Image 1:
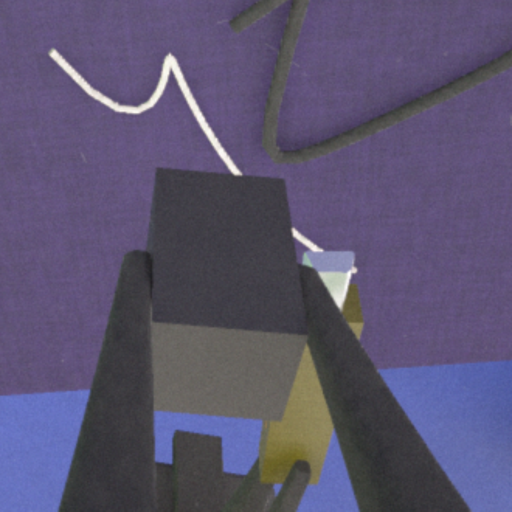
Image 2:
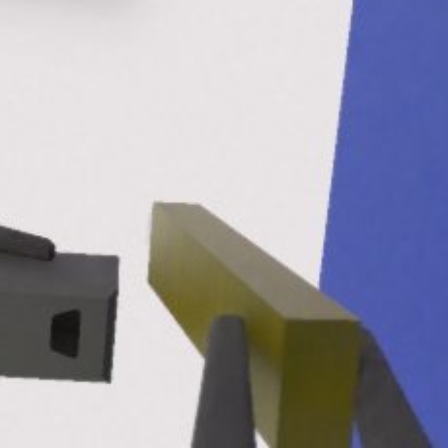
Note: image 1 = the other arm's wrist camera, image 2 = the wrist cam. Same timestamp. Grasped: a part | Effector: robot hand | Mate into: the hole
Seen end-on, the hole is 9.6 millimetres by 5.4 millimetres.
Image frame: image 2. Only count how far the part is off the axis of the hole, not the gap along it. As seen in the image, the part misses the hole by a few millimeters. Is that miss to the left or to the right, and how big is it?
To the right, 16.5 mm
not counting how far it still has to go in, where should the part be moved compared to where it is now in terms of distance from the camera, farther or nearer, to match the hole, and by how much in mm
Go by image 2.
farther, 21.2 mm
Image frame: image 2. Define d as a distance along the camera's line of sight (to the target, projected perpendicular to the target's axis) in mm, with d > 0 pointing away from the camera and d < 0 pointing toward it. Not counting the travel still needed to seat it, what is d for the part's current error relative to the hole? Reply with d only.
-21.2
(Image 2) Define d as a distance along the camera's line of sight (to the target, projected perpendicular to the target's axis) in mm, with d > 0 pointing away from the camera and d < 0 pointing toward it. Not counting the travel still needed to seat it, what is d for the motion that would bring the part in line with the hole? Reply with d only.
21.2
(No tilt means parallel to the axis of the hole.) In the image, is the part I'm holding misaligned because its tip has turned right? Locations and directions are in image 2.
No
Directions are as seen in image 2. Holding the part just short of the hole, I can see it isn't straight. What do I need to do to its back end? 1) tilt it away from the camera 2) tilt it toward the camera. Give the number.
1
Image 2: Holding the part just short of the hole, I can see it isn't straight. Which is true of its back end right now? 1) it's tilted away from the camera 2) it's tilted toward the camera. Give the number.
2
